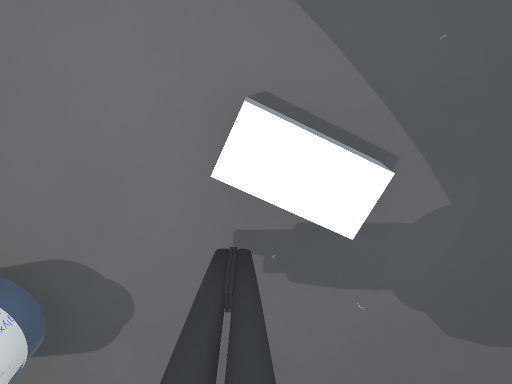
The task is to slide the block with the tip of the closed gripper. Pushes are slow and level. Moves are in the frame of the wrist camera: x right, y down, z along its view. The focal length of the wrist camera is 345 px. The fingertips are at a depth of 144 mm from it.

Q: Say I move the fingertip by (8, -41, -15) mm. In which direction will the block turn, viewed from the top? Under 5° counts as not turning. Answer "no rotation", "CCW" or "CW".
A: CW

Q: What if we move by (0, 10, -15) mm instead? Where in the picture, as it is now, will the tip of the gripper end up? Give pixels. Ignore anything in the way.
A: (231, 290)
